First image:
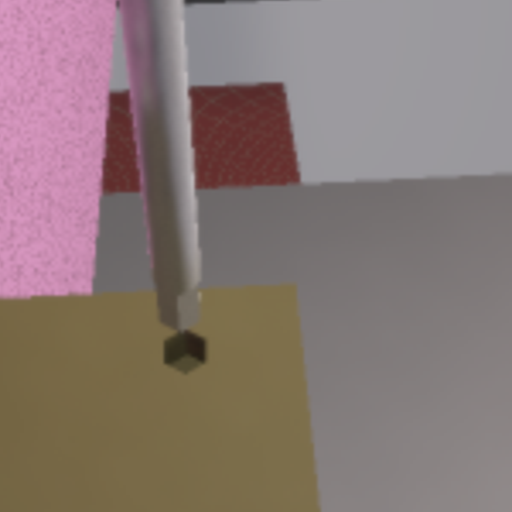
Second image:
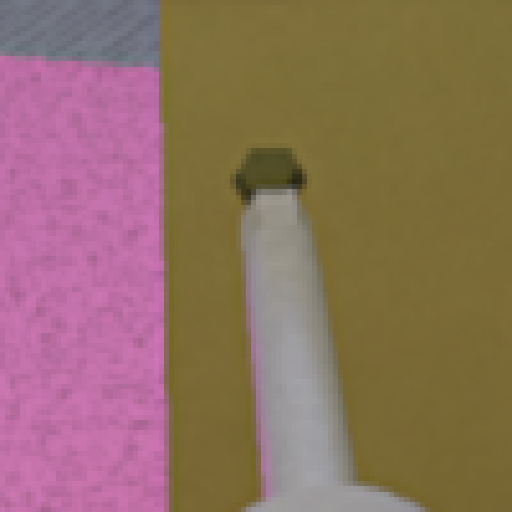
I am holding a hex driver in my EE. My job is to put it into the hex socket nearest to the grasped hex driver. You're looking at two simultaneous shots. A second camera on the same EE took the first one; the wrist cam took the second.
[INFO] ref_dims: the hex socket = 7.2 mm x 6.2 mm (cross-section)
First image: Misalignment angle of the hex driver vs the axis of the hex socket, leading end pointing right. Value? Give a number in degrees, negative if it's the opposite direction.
0
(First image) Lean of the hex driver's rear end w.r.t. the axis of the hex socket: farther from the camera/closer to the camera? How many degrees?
0°
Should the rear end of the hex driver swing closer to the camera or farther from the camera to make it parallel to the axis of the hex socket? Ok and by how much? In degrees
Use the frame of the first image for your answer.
0°
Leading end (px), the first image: [179, 313]
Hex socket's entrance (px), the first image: [185, 351]
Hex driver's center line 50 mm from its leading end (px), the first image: [157, 73]
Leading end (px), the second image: [274, 220]
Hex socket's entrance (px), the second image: [269, 181]
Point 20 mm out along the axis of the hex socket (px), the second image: [279, 252]
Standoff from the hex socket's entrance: 10.6 mm
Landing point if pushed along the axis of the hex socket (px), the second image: [270, 184]
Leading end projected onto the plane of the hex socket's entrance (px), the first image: [183, 351]
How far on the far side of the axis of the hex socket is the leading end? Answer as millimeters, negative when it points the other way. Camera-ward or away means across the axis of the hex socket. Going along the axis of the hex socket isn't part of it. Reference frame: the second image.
0.3
